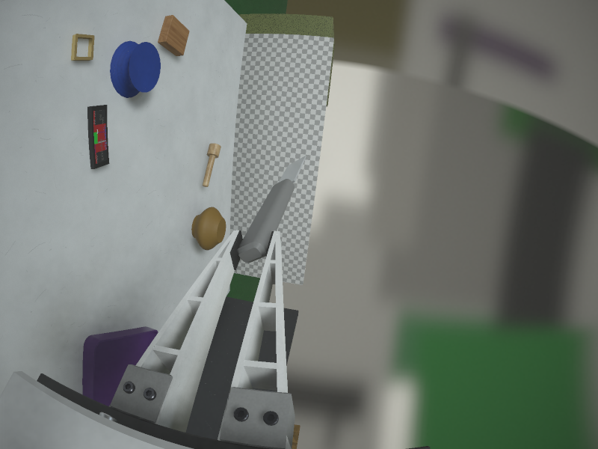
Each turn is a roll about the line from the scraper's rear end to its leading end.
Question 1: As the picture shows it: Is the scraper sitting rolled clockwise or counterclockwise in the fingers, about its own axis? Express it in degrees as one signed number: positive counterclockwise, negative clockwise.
31
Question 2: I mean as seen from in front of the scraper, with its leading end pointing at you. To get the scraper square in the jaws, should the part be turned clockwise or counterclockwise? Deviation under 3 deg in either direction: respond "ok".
Counterclockwise
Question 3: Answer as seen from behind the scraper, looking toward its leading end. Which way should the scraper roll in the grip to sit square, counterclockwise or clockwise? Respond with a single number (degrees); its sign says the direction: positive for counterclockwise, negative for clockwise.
-31
